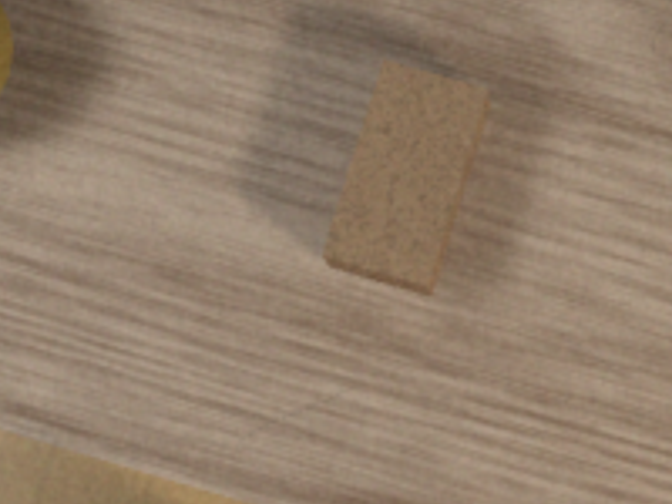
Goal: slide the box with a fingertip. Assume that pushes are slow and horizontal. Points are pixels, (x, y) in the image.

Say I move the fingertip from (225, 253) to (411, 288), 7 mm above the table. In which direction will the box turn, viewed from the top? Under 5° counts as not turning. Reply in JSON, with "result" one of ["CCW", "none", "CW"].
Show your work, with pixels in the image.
In the image, it goes mostly right.
The center of mass is at (407, 179).
The push's line passes below the center of mass.
Pushing right, below the center of mass, turns it counterclockwise.
Answer: {"result": "CCW"}
